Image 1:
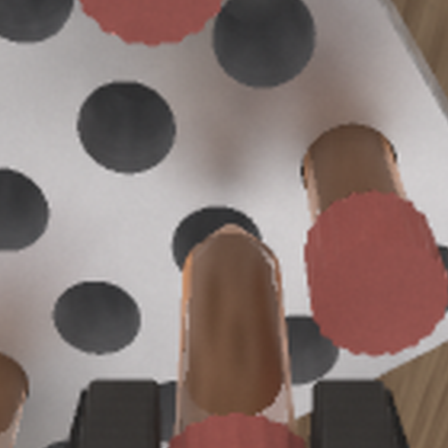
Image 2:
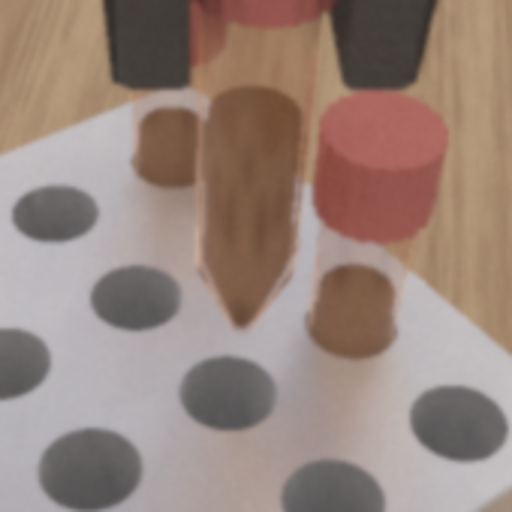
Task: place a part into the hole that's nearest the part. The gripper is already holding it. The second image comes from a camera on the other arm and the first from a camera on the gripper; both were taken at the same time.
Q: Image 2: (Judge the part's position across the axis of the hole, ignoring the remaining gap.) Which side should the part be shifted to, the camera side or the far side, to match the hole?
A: The camera side, 6.5 mm.
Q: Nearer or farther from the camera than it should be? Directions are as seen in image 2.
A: farther
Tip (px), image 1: (230, 234)
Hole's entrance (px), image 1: (217, 247)
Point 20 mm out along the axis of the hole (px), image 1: (217, 317)
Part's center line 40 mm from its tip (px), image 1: (234, 401)
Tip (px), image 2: (241, 324)
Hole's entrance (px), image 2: (228, 392)
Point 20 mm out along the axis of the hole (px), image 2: (233, 293)
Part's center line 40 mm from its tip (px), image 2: (256, 85)
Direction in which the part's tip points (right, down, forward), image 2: [-0.05, 0.63, 0.77]
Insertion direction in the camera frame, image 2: [-0.05, 0.63, 0.77]
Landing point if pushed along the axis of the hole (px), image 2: (239, 359)
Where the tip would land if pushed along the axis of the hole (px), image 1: (230, 210)
